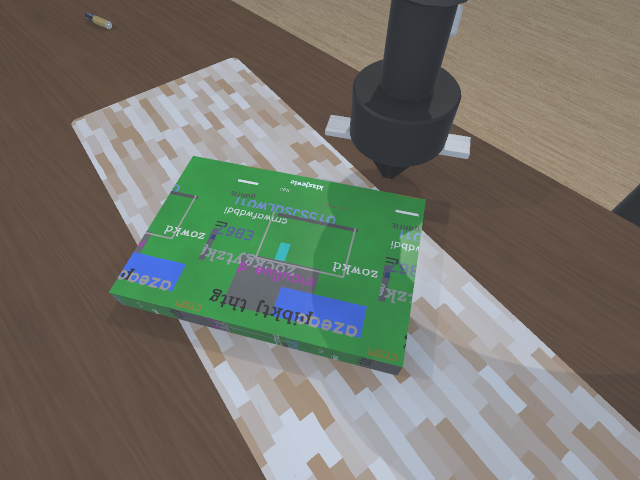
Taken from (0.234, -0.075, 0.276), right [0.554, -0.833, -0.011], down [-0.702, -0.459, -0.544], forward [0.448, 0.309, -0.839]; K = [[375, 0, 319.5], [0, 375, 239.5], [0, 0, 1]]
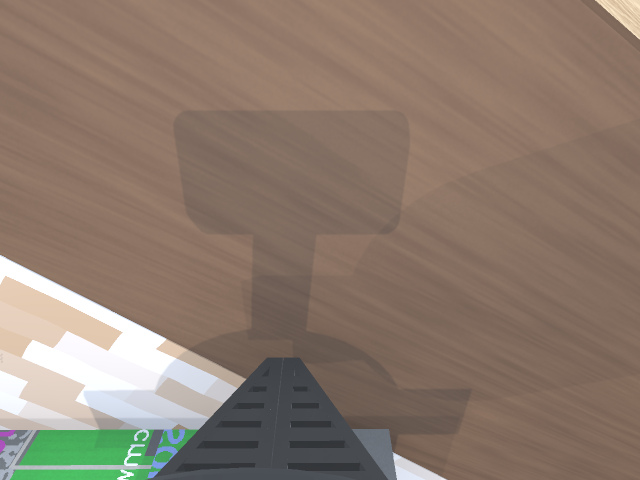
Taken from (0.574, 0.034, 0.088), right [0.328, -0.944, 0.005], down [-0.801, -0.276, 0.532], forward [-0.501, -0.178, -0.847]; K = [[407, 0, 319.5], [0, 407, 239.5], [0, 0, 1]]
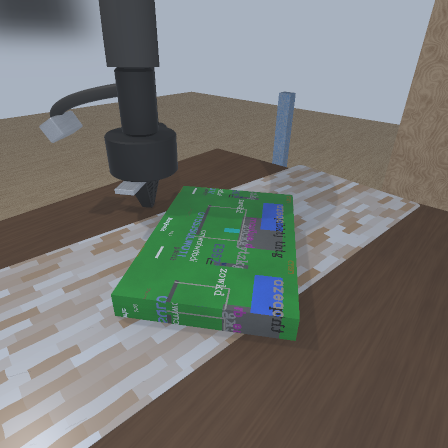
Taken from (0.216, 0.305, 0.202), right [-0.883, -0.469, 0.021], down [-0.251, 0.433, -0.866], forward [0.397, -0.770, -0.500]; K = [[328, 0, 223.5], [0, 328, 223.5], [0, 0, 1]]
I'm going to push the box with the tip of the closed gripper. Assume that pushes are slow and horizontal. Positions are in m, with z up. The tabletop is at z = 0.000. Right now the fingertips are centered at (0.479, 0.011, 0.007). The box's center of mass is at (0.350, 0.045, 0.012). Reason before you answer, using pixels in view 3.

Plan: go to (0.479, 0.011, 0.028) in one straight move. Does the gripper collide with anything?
Path of the gripper's tip: (148, 205) to (146, 190)
Height above the table: 0.007 m to 0.028 m
Nothing is in the way.
Answer: No
